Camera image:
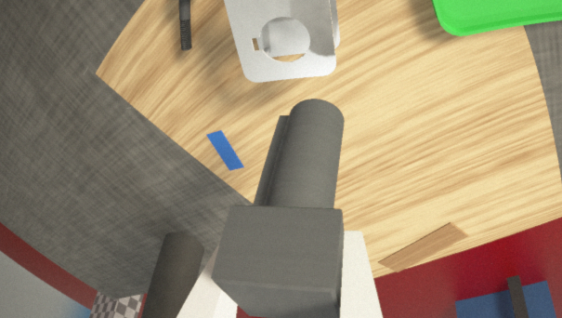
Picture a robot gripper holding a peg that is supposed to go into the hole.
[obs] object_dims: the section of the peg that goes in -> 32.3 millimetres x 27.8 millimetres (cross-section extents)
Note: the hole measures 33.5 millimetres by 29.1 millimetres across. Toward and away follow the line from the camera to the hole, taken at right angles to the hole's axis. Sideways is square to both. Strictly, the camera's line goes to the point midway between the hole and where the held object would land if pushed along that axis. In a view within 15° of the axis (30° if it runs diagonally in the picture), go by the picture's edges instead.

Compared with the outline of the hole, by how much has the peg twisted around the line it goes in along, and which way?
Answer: Clockwise, 3.3°.

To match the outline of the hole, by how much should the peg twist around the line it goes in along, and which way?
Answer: Anticlockwise, 3.3°.

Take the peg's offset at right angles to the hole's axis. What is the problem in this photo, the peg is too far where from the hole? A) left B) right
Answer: B

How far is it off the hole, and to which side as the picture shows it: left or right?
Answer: 30 mm to the right

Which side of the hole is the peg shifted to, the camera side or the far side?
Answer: The far side, 18 mm.

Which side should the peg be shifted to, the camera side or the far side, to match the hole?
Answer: The camera side, 18 mm.

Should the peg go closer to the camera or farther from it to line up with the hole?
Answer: Closer

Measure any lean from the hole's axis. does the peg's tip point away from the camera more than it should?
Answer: no
